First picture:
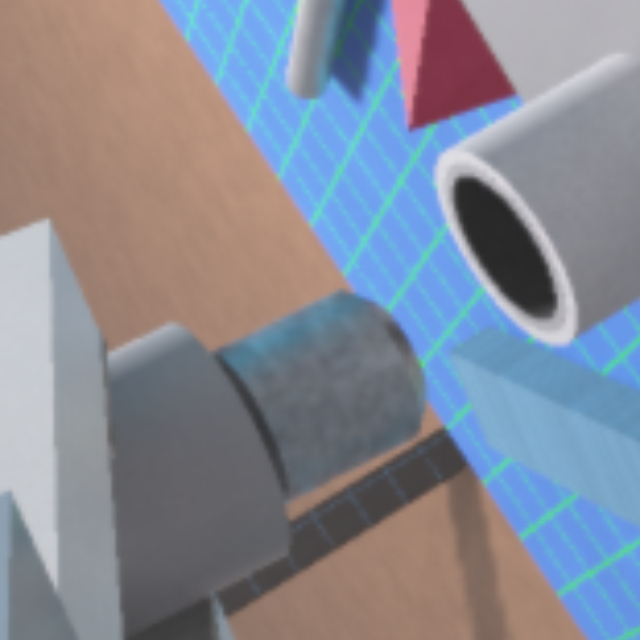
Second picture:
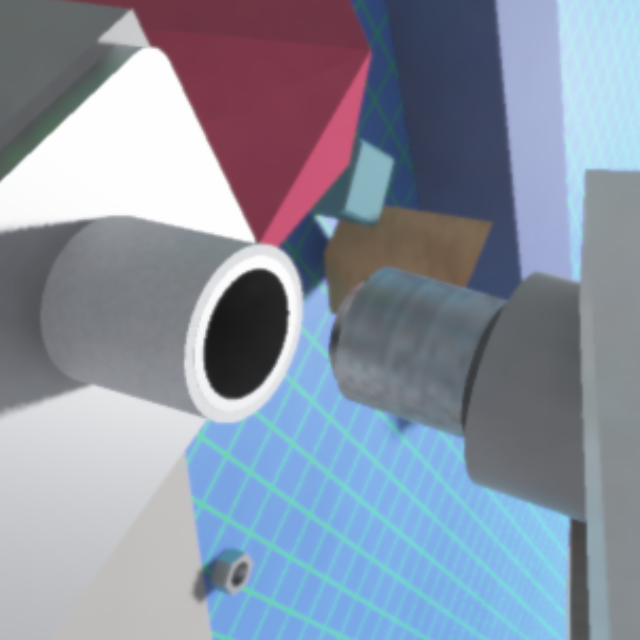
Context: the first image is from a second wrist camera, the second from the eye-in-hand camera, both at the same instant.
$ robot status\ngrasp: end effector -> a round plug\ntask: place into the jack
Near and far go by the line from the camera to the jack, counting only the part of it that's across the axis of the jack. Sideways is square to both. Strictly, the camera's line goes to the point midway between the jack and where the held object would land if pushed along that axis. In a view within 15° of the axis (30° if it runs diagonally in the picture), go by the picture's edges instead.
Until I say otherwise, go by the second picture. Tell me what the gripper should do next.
Tilt the round plug's tail end 3° up in the image and 3° toward the camera, pivoting on its leading end. Shift the round plug 2.6 mm down in the image and 1.4 mm away from the camera. Then guide it straight in.
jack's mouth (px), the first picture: (503, 247)
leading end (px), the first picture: (395, 353)
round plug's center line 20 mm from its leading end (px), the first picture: (148, 477)
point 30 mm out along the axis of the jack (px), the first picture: (151, 457)
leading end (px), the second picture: (355, 328)
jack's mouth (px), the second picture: (248, 333)
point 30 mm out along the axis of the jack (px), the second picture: (575, 418)
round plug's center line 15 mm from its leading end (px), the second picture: (525, 381)
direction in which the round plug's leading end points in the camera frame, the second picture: [-0.92, -0.25, 0.29]
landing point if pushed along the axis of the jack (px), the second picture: (247, 302)
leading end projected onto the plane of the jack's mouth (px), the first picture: (515, 281)
